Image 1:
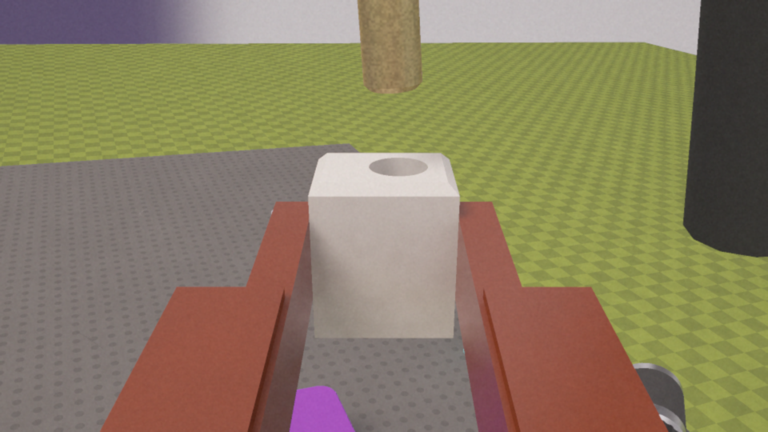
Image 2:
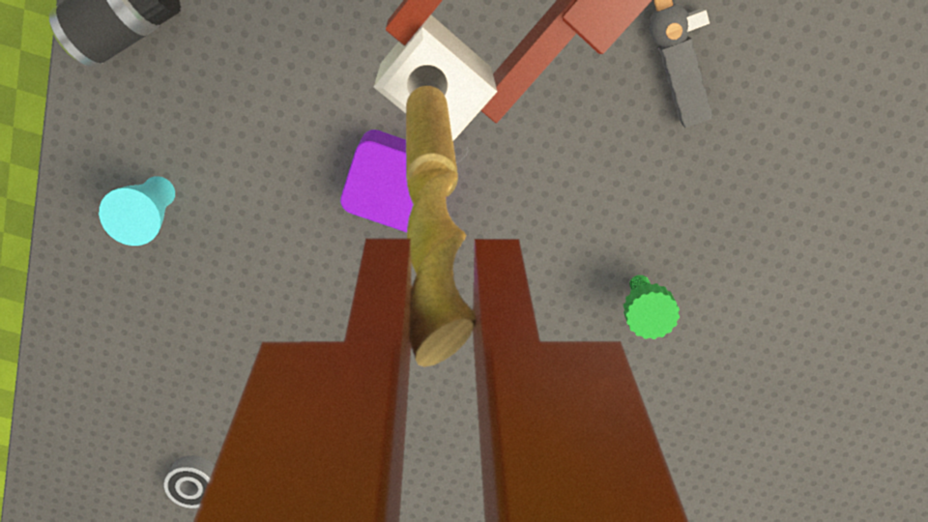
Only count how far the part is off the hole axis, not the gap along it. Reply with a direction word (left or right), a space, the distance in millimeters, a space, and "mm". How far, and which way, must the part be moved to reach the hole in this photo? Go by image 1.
right 1 mm
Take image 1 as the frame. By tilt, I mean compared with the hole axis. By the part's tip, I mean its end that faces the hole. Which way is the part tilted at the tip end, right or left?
Right
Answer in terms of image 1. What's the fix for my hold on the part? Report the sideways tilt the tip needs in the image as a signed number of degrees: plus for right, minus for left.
-4°
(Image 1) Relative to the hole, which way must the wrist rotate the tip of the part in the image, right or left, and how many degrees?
Left, 4 degrees
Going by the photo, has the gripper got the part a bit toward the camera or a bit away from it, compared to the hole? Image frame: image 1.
A bit away from the camera, 1 mm.
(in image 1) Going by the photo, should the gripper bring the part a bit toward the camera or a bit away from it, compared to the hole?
A bit toward the camera, 1 mm.
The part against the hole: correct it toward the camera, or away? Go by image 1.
toward the camera
